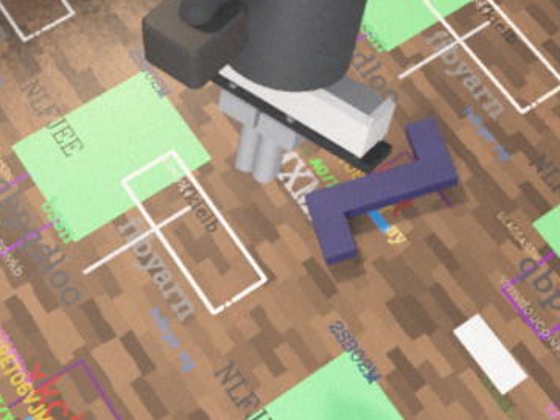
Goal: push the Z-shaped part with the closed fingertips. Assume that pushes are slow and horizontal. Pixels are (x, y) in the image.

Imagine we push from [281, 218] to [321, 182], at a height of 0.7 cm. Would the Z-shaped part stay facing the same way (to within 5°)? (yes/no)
no
